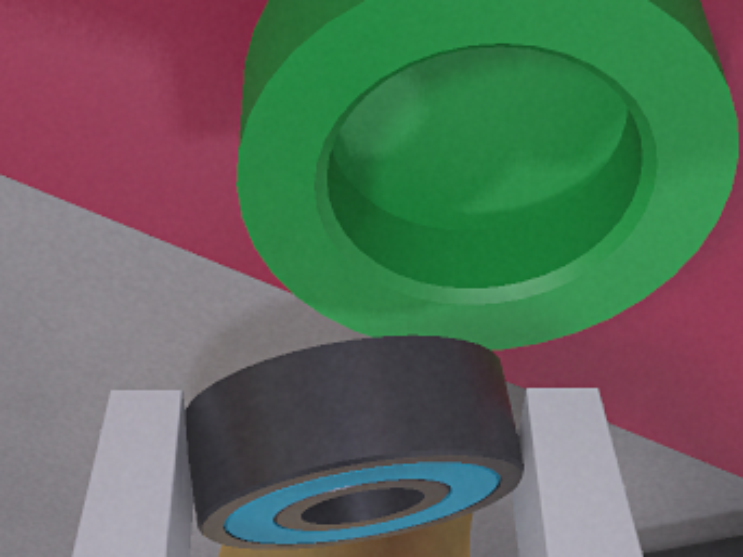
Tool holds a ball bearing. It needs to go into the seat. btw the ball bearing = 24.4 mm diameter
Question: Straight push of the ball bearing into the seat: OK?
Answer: Not yet. Tilt the ball bearing's tail end 7° left and 22° to the near side, pivoting on its leading end. Shift the ball bearing 11.9 mm right and 5.5 mm to the near side. Then push it straight in.
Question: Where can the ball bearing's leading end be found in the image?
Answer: (343, 398)
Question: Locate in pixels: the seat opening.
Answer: (484, 186)
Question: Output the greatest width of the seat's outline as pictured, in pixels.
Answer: 319
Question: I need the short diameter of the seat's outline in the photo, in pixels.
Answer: 238
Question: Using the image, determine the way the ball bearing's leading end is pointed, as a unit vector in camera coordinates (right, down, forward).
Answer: [-0.16, -0.93, 0.34]
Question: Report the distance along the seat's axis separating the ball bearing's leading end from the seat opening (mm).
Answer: 16.7
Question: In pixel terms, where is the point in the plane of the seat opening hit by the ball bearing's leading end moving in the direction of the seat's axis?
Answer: (342, 246)
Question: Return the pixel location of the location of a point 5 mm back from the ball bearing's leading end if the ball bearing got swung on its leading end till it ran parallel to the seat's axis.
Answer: (343, 451)
